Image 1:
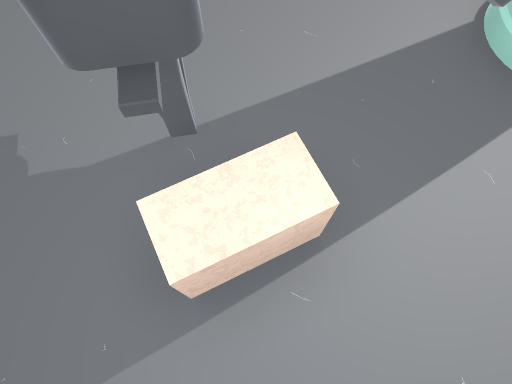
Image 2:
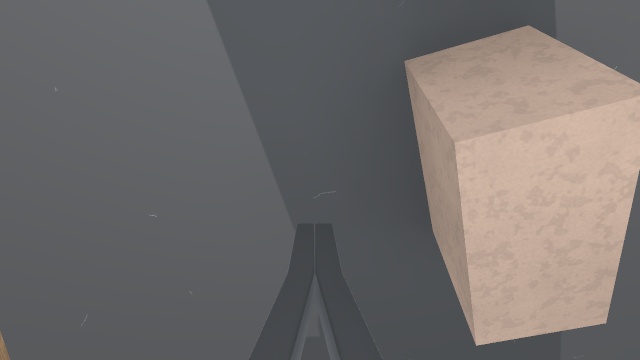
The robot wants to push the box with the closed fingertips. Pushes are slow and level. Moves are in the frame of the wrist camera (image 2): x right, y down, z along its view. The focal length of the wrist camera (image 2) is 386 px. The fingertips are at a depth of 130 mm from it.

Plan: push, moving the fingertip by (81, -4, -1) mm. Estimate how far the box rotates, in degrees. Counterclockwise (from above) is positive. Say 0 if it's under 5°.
52
